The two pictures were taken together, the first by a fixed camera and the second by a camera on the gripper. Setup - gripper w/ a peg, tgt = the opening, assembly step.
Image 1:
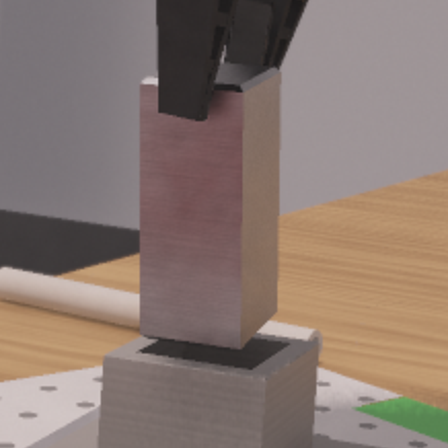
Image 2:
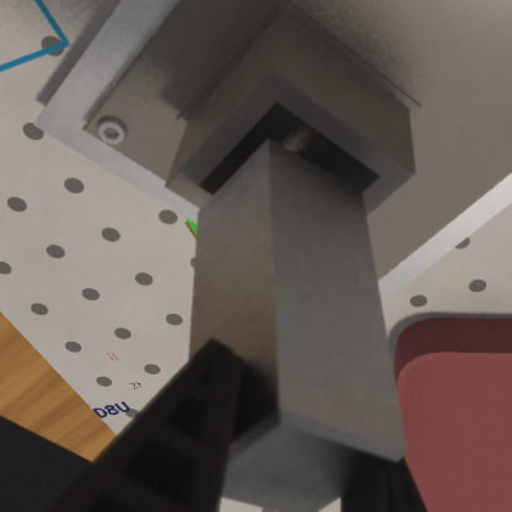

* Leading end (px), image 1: (210, 327)
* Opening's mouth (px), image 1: (215, 347)
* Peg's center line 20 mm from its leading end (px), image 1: (210, 239)
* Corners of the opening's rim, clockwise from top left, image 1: (135, 351), (184, 327), (291, 343), (251, 369)
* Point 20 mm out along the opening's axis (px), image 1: (222, 255)
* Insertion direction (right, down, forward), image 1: [-0.07, 1.00, 0.02]
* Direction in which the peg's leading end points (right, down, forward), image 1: [-0.02, 0.99, 0.17]
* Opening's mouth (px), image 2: (288, 181)
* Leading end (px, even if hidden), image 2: (280, 197)
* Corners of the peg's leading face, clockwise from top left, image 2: (269, 141), (352, 188), (289, 246), (206, 206)
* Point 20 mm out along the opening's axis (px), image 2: (280, 247)
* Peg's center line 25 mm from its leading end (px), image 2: (285, 297)
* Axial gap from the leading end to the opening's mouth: 4 mm
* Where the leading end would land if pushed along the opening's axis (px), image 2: (281, 185)
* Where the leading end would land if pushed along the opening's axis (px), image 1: (209, 345)
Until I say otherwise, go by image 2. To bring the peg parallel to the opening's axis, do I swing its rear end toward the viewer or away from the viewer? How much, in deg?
4.9° toward
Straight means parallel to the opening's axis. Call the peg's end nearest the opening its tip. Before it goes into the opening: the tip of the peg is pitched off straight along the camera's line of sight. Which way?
Toward the lens
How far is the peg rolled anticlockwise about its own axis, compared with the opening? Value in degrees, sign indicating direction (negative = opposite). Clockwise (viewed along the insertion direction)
0.0
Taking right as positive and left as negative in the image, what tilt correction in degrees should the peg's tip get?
7.7°
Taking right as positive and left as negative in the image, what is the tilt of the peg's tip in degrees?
-7.7°
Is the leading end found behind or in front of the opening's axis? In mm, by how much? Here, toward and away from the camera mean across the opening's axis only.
1 mm behind
